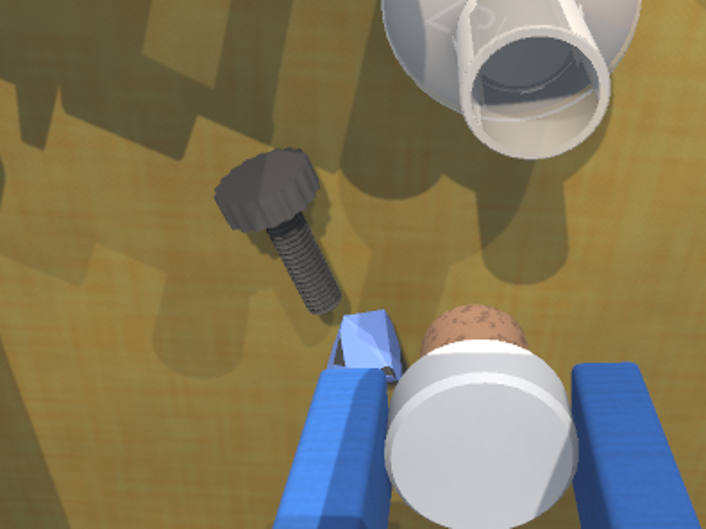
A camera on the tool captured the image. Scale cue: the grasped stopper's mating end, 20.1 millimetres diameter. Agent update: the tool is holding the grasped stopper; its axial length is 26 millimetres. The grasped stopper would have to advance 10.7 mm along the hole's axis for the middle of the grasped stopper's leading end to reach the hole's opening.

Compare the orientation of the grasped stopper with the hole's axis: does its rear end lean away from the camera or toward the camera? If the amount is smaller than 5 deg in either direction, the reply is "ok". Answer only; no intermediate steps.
toward
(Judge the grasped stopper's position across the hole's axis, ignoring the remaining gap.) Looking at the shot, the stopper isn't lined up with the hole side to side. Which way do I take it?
Right
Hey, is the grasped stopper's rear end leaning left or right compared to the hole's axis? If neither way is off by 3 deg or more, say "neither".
neither
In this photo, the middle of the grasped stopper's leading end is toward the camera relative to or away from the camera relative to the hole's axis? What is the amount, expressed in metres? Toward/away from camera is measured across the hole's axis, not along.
away, 0.0432 m
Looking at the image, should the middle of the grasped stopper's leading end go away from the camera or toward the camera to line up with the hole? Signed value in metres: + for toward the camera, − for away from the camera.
+0.0432
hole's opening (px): (535, 96)
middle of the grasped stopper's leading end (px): (474, 351)
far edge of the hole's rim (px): (540, 151)
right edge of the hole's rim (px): (599, 88)
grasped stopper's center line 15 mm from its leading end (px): (478, 407)
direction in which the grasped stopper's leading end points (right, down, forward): [0.00, -0.30, 0.95]
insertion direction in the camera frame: [-0.01, -0.49, 0.87]
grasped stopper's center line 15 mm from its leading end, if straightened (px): (478, 422)
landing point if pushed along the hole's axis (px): (472, 309)
